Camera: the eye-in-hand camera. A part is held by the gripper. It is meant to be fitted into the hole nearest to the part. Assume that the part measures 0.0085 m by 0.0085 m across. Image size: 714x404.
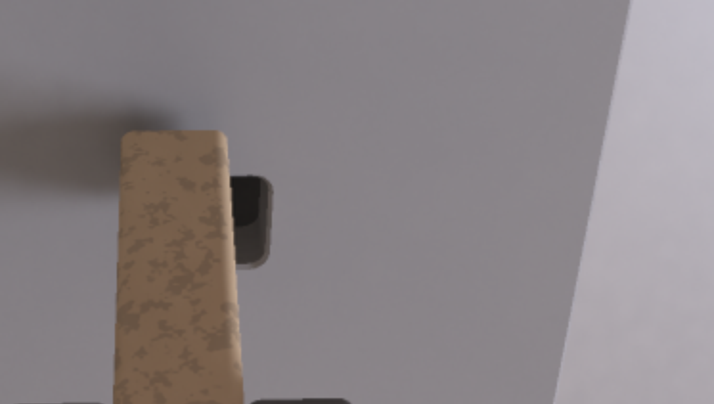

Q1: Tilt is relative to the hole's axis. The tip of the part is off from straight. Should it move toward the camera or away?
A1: away
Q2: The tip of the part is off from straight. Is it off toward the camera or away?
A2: toward
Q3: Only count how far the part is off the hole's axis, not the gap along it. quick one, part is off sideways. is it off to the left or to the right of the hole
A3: to the left
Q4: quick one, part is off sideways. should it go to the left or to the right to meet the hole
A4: to the right
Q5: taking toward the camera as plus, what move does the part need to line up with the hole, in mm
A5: -7.2 mm
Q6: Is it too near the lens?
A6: Yes
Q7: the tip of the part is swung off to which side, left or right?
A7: right
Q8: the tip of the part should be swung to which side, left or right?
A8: left
